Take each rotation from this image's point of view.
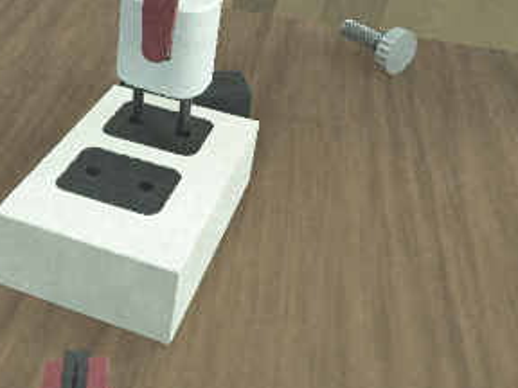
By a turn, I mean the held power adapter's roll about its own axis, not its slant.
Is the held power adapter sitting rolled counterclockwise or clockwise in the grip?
Clockwise
